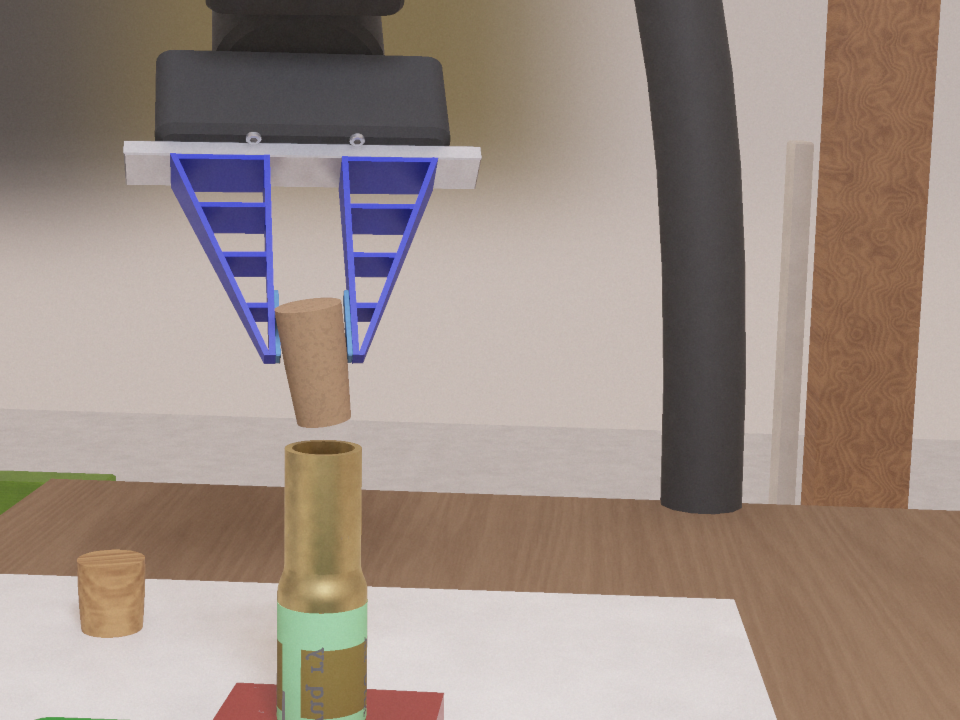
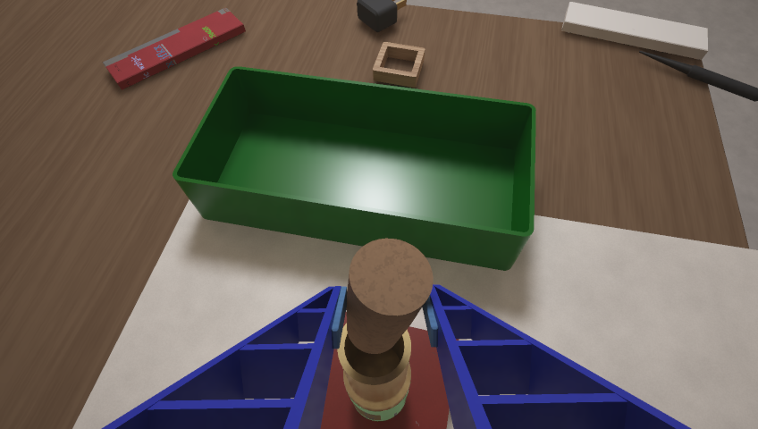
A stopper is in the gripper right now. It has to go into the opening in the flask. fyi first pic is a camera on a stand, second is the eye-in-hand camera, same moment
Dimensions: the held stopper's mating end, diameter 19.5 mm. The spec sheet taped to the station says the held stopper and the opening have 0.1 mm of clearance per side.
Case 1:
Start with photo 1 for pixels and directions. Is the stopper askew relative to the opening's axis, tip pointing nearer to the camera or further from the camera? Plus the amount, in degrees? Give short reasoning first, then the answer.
If it were straight, the stopper would be seen about 79° from end-on
It's seen about 75° from end-on
Its top leans 79 - 75 = 4° nearer to the camera, so its tip points further from the camera
So: 4° further
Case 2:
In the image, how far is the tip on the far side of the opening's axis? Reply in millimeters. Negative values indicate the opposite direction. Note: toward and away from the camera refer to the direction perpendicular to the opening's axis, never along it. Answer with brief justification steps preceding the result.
Photo 1: tip at x=324, y=420, opening at x=323, y=447
Photo 2: tip at x=373, y=326, opening at x=374, y=345
Let g be the gap along the axis, d the offset away from photo 1's camera, and s the offset to the right in photo 1
s ≈ 0.2 mm
In photo 1 it looks 8.6 mm out along the axis: 0.98 g + 0.21 d = 8.6
In photo 2 it looks 5.7 mm out along the axis: 0.24 g - 0.96 d + 0.17 s = 5.7
Solving: g = 9.5 mm, d = -3.5 mm
So: -3.5
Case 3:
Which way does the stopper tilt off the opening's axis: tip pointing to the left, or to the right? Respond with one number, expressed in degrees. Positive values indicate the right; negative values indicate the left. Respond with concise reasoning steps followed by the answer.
Tip at x=324, y=420
30 mm back along its center line: x=310, y=326
If it were straight, that would be at x=324, y=324
The difference has a component of 13.9 px to the left
At about 3.26 px/mm, that's 13.9 / 3.26 = 4.3 mm
Its top leans asin(4.3 / 30) = 8° that way, so its tip points to the right
So: 8
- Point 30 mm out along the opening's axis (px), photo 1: x=324, y=353
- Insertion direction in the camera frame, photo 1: [-0.02, 0.99, 0.16]
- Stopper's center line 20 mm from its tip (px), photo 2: x=382, y=301
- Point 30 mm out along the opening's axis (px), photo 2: x=371, y=317
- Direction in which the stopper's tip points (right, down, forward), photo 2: [-0.13, 0.56, 0.82]
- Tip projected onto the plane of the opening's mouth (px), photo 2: x=374, y=335
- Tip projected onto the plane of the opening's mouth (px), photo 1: x=323, y=450
